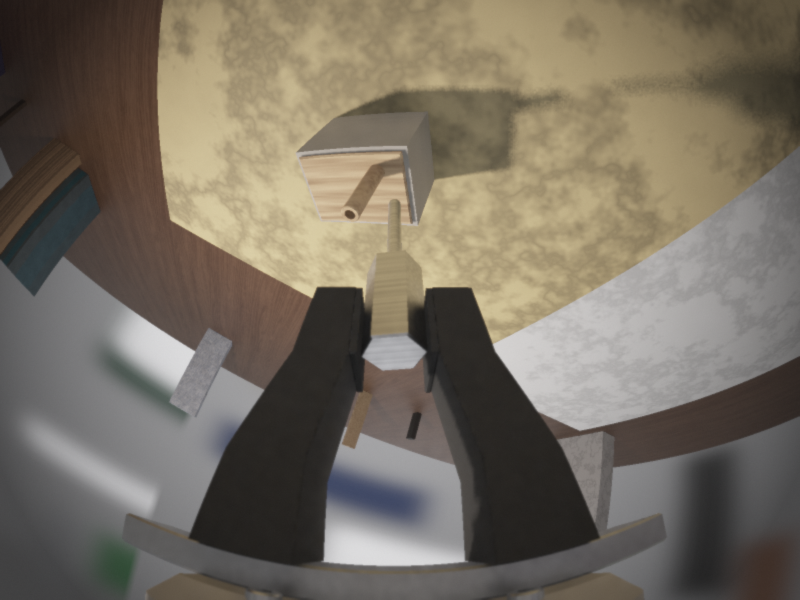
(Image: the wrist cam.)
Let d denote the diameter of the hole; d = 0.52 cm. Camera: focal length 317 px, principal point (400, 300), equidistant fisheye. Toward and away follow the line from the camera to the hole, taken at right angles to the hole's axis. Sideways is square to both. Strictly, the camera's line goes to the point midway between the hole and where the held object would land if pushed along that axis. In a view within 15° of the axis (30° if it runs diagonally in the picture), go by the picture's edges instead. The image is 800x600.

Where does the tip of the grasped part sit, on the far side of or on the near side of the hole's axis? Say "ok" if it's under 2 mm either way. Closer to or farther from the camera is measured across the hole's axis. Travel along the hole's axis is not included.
near side
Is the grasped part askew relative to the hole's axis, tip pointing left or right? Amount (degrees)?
left, 10°
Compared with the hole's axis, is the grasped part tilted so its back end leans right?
yes
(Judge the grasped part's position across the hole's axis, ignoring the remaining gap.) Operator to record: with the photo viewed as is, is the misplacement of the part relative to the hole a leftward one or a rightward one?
Rightward
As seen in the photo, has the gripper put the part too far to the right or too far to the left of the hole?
It has put it too far to the right.
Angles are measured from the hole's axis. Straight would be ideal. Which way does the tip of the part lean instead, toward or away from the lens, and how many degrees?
Away from the lens, 15°
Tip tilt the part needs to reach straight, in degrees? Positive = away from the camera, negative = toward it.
-15°
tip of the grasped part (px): (394, 204)
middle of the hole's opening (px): (349, 214)
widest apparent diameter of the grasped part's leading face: 12 px
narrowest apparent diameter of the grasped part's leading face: 10 px
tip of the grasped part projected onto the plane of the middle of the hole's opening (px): (398, 196)
